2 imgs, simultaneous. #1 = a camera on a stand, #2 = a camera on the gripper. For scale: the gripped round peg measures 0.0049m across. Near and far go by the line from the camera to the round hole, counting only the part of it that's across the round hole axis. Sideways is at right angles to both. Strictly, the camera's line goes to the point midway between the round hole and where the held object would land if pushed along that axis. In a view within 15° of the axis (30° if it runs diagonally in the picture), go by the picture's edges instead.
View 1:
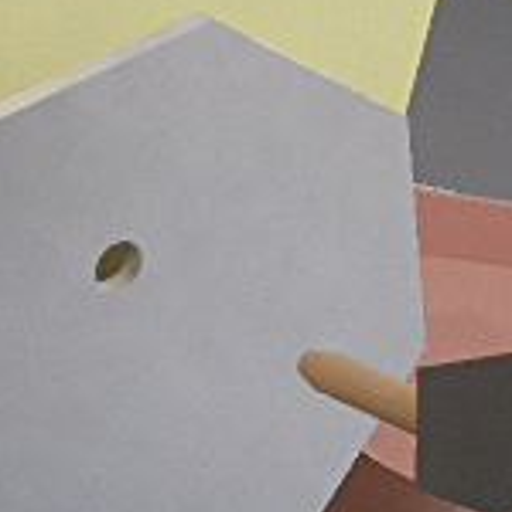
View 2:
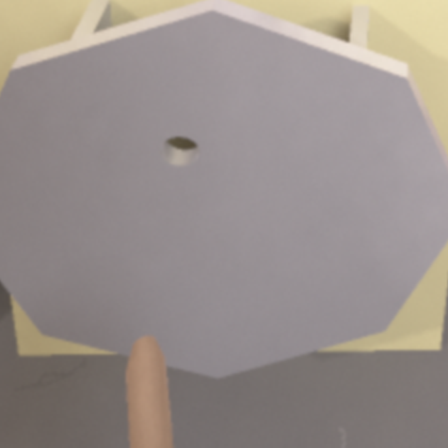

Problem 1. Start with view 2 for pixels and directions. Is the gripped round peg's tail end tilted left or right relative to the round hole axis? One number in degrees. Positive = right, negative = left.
20
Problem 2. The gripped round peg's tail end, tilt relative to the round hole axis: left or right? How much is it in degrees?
right, 20°
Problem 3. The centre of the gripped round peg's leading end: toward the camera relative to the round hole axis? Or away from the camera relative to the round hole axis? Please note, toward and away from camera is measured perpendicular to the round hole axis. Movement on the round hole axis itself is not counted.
toward
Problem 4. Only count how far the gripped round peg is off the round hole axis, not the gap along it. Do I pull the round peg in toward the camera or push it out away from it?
Push it out away from the camera, 3.3 mm.
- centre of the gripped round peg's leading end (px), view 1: [305, 361]
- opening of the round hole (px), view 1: [118, 266]
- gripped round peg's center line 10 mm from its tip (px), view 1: [381, 395]
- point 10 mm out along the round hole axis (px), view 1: [163, 301]
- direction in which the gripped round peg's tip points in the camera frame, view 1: [-0.70, -0.44, 0.56]
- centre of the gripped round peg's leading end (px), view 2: [144, 343]
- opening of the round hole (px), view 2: [179, 151]
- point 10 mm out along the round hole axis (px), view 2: [163, 205]
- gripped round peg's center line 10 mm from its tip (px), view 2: [150, 423]
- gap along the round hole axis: 0.0323 m
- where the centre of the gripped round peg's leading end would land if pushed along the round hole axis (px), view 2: [202, 140]
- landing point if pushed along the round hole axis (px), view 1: [149, 246]
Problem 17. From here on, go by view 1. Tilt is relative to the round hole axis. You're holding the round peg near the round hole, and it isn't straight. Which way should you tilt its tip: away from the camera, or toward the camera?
away
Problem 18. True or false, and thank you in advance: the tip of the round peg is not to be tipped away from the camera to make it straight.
False
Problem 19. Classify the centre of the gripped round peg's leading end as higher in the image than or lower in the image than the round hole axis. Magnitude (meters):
higher, 0.0041 m
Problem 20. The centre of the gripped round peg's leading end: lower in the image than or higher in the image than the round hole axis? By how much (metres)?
higher, 0.0041 m
